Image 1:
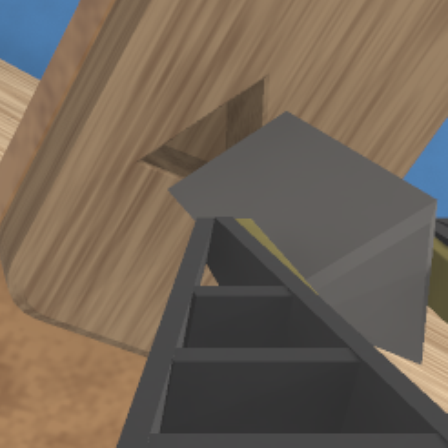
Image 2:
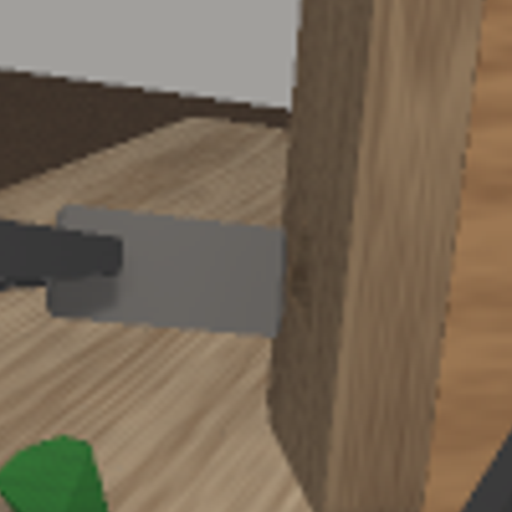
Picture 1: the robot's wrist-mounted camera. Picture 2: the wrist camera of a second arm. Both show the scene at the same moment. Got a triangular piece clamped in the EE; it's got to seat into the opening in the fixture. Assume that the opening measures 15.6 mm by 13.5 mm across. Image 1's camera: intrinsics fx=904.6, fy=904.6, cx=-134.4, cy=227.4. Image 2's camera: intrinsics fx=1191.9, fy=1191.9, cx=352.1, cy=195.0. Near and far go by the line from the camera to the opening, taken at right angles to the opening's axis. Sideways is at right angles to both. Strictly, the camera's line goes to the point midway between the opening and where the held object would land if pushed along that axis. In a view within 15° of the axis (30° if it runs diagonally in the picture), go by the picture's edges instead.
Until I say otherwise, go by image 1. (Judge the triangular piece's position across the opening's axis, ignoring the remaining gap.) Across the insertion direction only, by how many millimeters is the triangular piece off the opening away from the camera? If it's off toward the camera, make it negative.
+2.3 mm

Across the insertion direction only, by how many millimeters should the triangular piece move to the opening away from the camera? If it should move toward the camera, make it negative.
-2.3 mm

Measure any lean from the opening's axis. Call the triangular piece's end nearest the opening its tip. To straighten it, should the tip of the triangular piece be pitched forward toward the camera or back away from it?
The tip should be pitched forward toward the camera.
